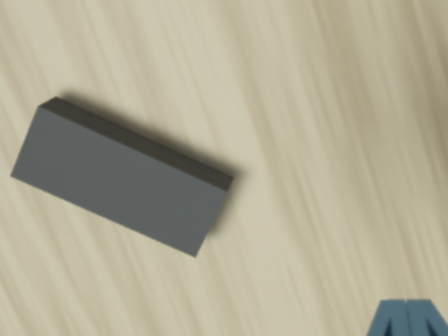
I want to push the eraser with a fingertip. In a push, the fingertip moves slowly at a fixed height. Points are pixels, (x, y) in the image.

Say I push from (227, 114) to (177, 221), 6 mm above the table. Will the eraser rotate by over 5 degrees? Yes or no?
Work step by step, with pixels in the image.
In the image, it goes mostly down.
The center of mass is at (125, 176).
The push's line passes right of the center of mass.
Pushing down, right of the center of mass, turns it clockwise.
Answer: Yes
